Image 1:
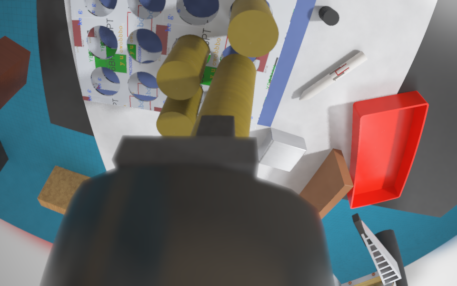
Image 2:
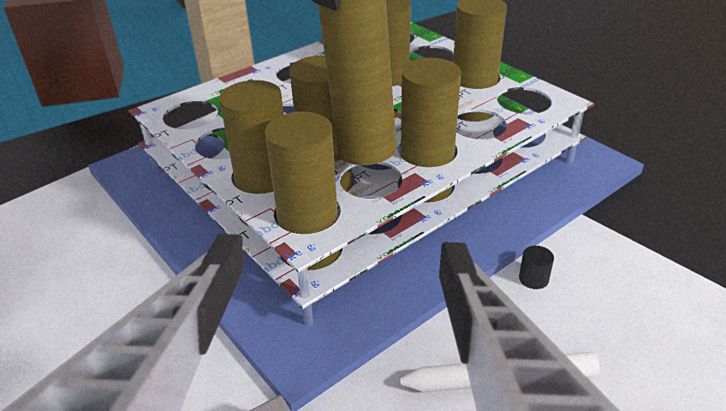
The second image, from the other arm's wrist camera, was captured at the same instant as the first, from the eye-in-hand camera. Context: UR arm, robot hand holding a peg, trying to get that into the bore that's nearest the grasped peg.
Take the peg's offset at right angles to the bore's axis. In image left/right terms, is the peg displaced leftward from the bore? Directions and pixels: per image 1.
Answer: Yes
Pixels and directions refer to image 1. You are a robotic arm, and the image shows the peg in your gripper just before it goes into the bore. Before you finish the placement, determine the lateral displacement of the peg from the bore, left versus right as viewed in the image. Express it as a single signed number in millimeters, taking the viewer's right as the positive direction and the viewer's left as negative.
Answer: -2.1 mm
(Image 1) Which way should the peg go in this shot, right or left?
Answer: It should go right.
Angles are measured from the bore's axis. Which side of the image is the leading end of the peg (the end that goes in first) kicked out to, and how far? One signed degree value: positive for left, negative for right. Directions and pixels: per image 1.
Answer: -5.1°
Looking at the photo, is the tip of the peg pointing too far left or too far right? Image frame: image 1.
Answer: It's pointing too far right.
